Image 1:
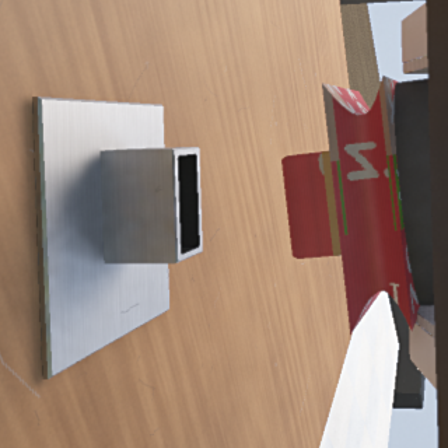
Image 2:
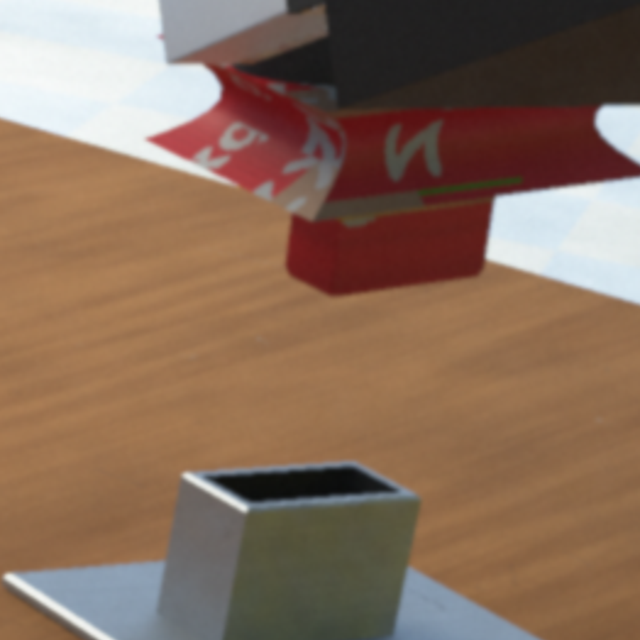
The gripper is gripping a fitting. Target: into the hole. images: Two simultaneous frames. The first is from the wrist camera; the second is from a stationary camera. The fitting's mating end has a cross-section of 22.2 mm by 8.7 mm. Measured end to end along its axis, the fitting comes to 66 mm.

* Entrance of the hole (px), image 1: (189, 202)
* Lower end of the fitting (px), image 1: (293, 205)
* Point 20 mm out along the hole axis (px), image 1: (270, 201)
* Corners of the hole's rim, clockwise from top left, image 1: (177, 155), (197, 153), (200, 247), (180, 255)
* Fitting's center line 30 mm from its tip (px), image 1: (428, 192)
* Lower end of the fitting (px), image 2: (383, 275)
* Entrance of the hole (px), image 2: (302, 484)
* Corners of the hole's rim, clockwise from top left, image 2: (200, 475), (352, 465), (403, 492), (249, 503)
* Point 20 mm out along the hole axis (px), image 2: (334, 321)
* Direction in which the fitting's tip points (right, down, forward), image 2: [-0.05, 0.91, 0.40]
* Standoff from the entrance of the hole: 28 mm
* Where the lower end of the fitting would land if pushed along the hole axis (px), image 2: (338, 503)
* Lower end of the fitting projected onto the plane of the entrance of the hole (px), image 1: (174, 206)
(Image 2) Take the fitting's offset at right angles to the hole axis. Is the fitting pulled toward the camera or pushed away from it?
pulled
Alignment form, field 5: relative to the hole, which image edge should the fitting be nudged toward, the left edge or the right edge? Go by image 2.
Left edge
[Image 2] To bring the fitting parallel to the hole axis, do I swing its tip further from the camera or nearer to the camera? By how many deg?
Nearer, 4 degrees
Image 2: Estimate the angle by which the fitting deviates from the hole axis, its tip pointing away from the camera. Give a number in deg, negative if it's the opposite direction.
4
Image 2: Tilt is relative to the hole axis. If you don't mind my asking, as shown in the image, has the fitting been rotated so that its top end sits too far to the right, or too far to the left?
Its top end sits 3° too far to the left.
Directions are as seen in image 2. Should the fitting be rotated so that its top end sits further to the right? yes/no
yes
